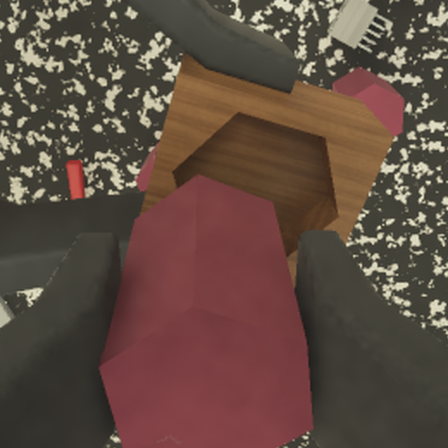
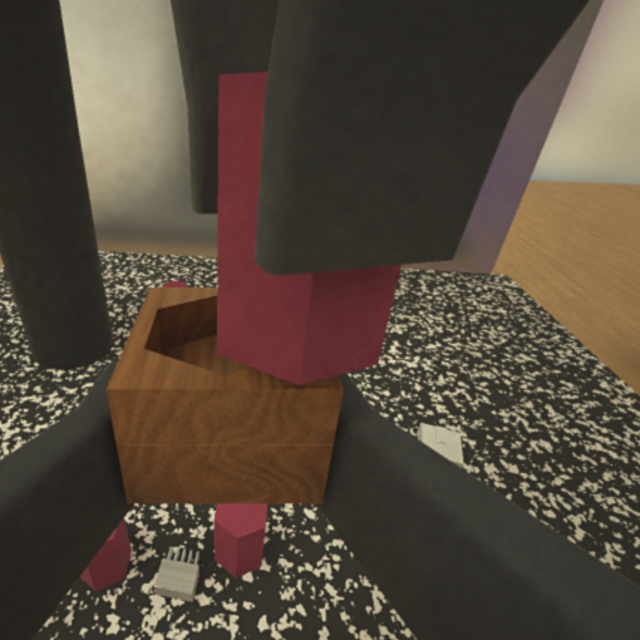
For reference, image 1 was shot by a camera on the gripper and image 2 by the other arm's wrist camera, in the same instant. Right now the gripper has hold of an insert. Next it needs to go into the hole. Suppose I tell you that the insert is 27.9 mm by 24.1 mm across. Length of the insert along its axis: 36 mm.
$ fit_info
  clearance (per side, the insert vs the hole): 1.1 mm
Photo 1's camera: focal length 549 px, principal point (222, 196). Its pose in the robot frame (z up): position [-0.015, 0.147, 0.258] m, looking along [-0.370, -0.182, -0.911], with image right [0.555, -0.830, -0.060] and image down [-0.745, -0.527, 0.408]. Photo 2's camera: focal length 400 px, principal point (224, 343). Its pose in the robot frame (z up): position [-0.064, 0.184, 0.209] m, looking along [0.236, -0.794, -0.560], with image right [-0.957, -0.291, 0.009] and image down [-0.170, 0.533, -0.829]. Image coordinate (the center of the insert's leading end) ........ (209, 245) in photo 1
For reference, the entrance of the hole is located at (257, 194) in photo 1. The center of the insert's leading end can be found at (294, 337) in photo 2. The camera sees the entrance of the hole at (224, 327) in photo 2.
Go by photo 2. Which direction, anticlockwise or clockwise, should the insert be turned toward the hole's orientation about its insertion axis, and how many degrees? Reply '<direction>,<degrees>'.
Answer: anticlockwise,5.9
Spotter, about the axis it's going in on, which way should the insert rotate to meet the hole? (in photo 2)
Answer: Counterclockwise
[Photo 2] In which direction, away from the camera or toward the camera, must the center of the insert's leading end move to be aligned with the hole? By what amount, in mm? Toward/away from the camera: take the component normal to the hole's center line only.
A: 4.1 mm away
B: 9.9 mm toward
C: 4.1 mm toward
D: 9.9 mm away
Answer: A
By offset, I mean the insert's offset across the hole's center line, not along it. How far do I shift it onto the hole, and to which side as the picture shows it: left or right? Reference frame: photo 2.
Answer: 12.0 mm to the left
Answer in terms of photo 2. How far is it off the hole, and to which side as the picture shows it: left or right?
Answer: 12.0 mm to the right
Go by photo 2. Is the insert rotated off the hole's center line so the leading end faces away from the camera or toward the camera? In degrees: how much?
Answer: Toward, 1.5°
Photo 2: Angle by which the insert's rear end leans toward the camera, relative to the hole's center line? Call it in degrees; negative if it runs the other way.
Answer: -1.5
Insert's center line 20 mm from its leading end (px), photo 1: (209, 315)
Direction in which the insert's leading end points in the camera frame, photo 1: [-0.03, -0.44, 0.90]
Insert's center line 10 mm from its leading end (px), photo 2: (300, 280)
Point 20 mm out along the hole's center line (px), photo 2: (224, 211)
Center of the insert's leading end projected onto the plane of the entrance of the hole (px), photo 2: (293, 341)
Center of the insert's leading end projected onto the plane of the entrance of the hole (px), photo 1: (209, 242)
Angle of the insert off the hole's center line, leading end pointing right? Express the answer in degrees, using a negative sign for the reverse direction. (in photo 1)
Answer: -1.0
